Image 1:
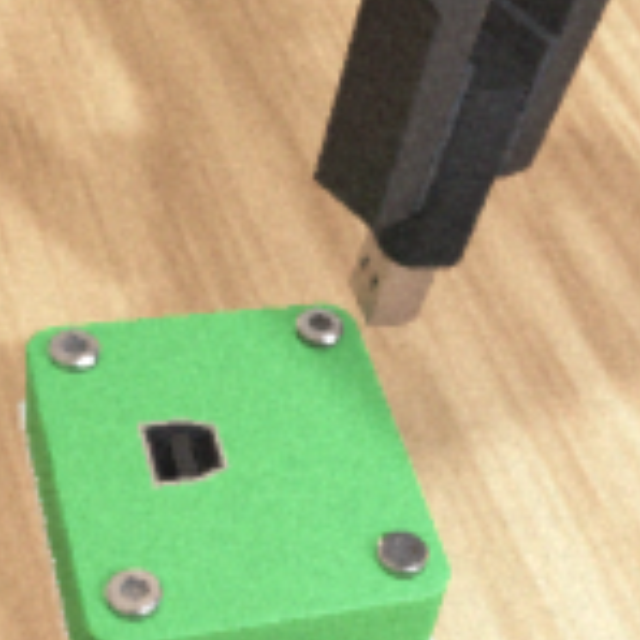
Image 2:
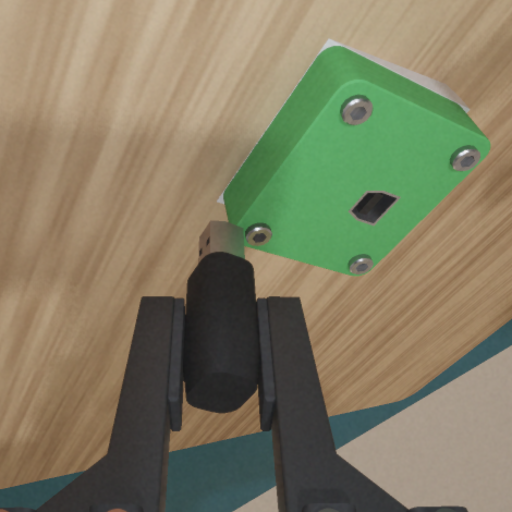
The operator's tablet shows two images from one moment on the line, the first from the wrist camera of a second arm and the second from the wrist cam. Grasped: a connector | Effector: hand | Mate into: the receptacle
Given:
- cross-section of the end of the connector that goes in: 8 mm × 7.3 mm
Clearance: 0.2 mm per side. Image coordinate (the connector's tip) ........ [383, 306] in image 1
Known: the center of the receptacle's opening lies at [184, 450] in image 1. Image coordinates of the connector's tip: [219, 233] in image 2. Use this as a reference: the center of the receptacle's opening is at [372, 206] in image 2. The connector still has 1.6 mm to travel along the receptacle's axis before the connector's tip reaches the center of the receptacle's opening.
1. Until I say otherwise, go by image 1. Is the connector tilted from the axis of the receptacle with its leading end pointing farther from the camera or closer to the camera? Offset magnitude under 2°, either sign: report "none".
closer
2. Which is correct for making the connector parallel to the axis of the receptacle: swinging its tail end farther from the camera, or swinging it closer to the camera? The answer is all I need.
closer
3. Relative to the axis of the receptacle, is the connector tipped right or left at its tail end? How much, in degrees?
right, 7°
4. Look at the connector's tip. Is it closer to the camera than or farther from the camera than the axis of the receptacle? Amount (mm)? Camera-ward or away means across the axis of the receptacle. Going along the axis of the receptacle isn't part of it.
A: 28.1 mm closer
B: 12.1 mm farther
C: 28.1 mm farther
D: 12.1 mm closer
C
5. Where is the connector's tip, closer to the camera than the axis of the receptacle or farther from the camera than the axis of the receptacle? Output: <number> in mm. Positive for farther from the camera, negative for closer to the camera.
28.1
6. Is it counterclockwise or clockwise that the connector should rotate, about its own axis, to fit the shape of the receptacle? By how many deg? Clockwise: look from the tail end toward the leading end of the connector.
clockwise, 2°
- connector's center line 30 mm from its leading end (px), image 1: [456, 116]
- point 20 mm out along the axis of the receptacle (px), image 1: [197, 329]
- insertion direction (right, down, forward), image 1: [-0.22, 0.65, 0.72]
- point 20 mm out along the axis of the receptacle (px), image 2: [407, 275]
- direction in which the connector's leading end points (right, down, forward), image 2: [0.00, -0.65, 0.76]
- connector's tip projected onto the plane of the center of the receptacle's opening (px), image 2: [218, 228]
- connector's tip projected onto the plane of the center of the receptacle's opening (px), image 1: [381, 314]
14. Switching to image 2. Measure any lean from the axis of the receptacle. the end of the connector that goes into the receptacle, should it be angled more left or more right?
left
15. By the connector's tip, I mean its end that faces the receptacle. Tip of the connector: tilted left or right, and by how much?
Right by 6°
